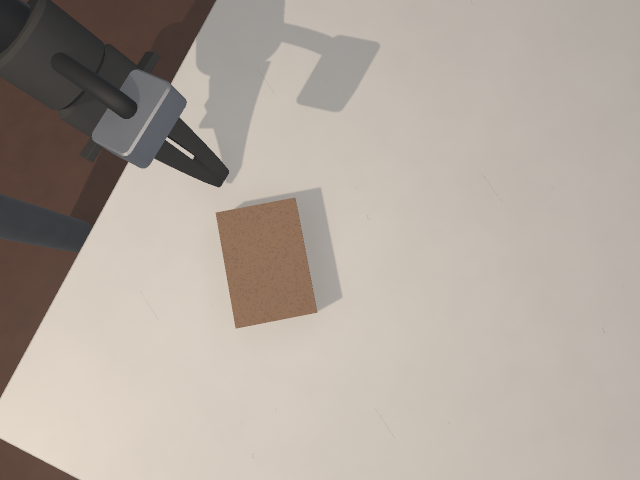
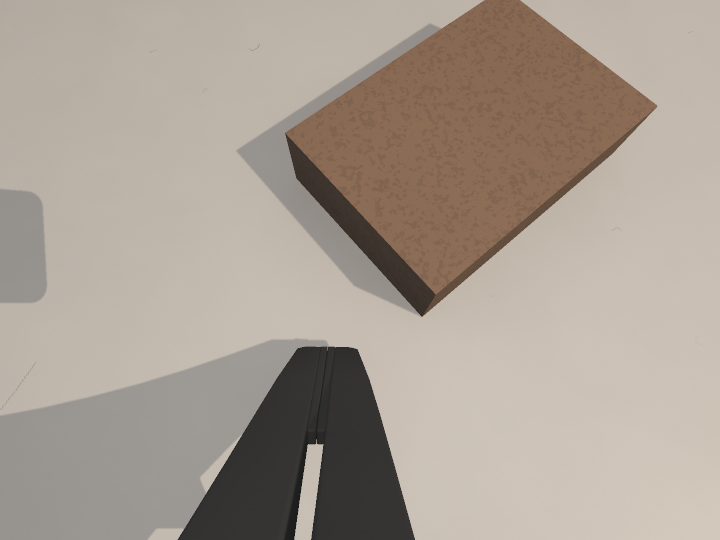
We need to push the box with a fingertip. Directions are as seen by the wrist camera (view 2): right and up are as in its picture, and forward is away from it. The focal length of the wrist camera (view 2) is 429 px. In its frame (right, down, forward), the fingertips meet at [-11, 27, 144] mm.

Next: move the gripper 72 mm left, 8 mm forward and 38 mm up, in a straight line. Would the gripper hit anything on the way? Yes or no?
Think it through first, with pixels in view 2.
Path of the gripper's tip: [328, 351] to [126, 240]
Height above the table: 11 mm to 15 mm
Nothing is in the way.
Answer: No
